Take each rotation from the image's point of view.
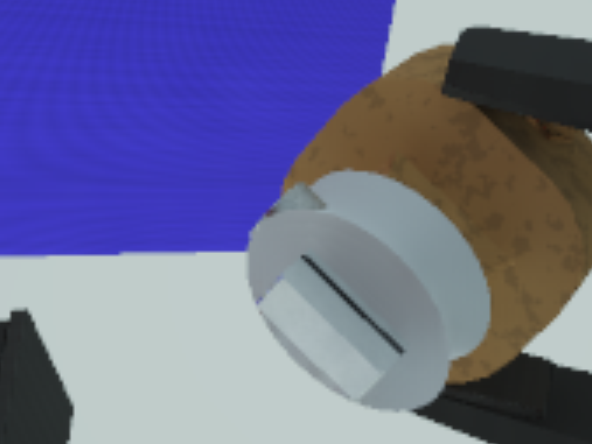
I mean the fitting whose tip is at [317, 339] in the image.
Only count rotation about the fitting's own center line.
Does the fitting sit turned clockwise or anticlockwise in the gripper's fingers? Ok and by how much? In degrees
clockwise, 27°
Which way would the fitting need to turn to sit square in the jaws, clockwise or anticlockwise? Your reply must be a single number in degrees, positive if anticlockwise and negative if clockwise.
27
